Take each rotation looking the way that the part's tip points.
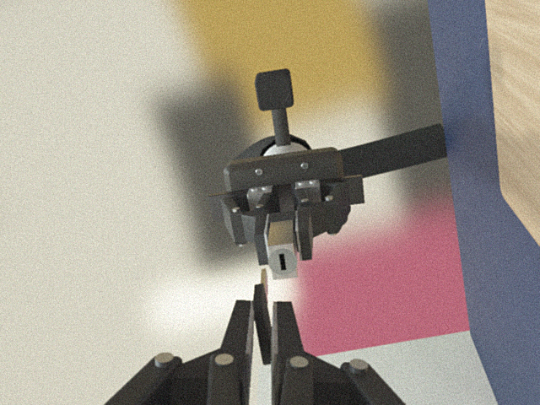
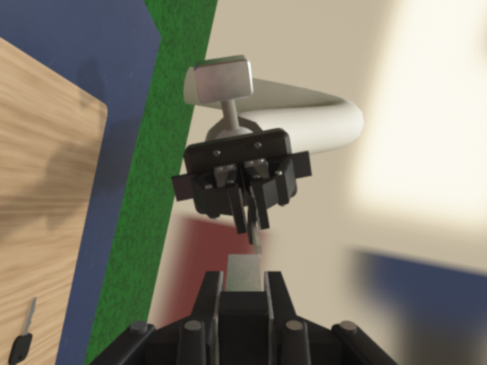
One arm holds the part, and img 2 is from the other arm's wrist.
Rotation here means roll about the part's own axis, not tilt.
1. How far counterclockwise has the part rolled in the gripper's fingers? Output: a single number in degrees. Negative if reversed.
11
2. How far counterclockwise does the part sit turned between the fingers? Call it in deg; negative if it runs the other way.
11
